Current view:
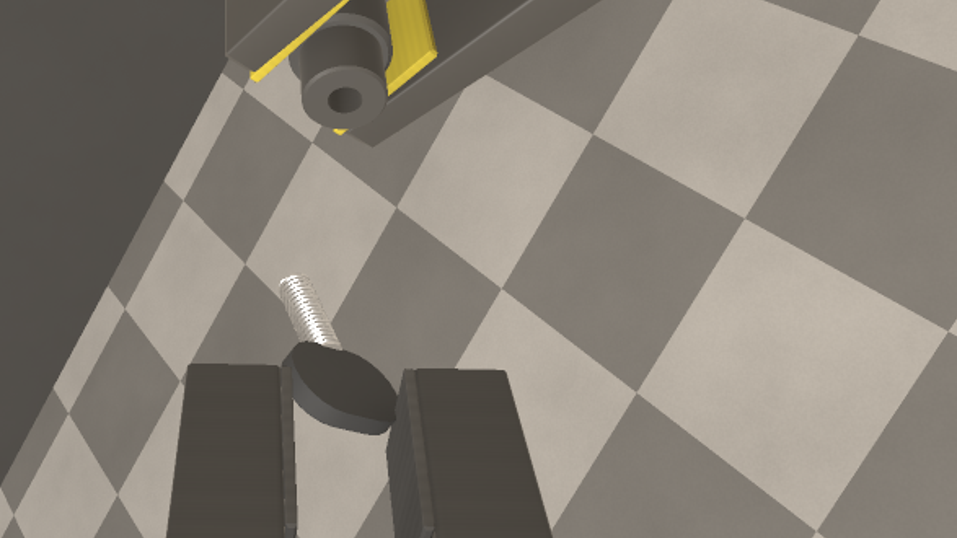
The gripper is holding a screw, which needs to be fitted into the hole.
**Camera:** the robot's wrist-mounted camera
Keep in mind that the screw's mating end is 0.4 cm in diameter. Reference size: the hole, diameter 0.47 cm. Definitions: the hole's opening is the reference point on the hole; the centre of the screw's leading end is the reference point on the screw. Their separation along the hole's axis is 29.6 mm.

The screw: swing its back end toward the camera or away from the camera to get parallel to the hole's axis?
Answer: Away
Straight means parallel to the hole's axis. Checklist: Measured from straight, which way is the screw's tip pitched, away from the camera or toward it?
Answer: The tip is pitched 5.2° away from the camera.
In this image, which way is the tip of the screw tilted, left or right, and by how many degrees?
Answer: Left, 16.6 degrees
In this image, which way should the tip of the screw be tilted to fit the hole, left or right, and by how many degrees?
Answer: Right, 16.6 degrees
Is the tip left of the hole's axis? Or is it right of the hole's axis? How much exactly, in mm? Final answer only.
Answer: Left, 7.9 mm
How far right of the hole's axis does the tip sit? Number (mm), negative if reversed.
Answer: -7.9
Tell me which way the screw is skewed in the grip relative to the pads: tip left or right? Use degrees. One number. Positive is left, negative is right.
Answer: 15.8
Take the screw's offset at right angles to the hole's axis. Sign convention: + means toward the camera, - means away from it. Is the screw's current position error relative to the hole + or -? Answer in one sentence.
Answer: The error is -.
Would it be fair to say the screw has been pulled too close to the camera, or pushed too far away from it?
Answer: pushed
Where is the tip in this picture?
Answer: [293, 284]
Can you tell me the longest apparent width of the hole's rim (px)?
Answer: 35 px
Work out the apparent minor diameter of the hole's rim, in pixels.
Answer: 26 px
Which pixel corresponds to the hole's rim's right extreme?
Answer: [362, 99]
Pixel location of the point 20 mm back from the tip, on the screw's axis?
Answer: [355, 420]
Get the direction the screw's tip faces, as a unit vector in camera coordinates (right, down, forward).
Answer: [-0.27, -0.56, 0.78]
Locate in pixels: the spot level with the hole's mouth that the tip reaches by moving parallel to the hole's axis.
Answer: [286, 109]
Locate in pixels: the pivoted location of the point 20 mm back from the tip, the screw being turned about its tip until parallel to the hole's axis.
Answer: [300, 440]
